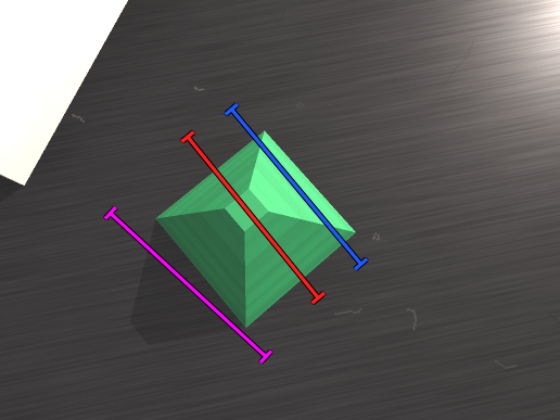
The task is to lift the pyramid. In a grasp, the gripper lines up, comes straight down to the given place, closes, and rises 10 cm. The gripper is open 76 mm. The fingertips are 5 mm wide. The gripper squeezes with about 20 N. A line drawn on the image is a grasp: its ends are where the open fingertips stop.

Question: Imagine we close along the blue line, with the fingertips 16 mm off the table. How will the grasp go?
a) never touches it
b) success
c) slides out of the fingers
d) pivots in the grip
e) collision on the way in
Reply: a
